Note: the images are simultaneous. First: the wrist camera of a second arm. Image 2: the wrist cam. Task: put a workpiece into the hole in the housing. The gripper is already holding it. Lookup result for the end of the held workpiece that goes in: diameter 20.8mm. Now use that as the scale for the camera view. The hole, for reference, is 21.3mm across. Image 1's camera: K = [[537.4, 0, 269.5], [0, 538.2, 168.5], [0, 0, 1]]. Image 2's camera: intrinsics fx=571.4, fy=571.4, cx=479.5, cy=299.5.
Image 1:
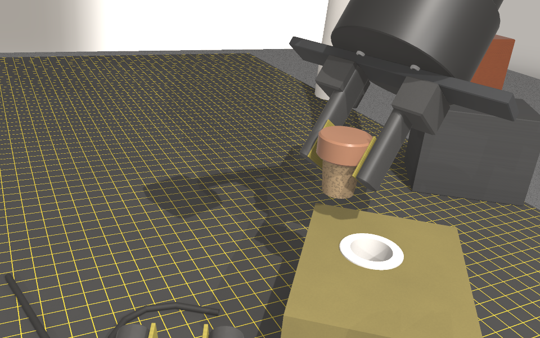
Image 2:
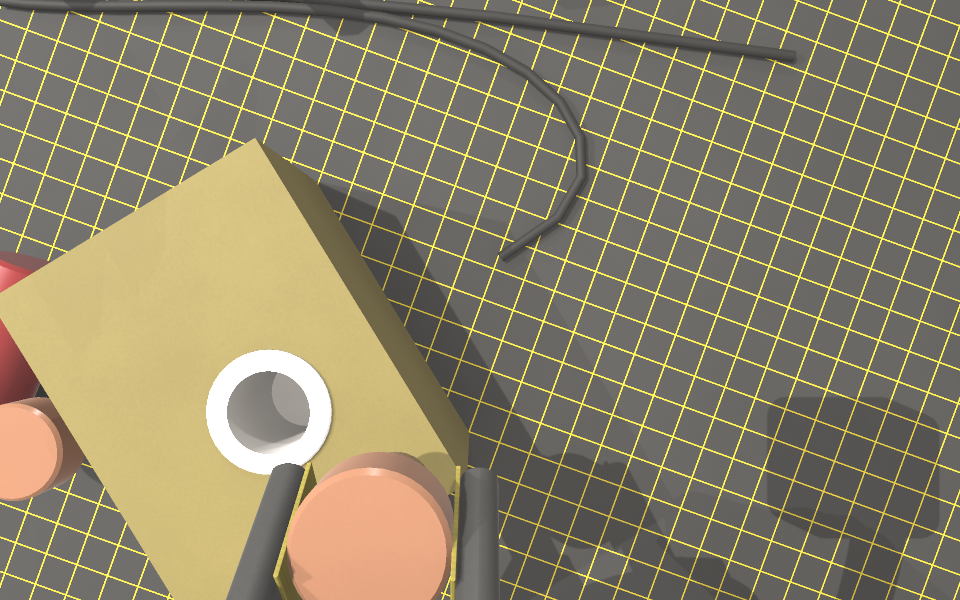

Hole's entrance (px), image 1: (371, 249)
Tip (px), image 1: (337, 191)
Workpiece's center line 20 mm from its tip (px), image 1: (342, 157)
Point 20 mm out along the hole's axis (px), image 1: (378, 214)
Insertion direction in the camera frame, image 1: [-0.09, 0.91, 0.40]
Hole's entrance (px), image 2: (268, 412)
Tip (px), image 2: (395, 488)
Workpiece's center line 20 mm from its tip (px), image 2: (381, 523)
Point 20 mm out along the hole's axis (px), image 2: (235, 431)
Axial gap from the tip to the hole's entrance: 14.0 mm
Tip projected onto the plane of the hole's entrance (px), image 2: (403, 470)
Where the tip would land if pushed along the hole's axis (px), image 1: (334, 213)
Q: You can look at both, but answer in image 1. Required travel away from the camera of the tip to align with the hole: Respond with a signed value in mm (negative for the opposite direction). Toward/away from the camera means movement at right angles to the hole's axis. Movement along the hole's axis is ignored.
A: -30.1
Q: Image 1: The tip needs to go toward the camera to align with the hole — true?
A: Yes
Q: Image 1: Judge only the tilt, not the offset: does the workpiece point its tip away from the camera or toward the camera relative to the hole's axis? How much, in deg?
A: 0.0°
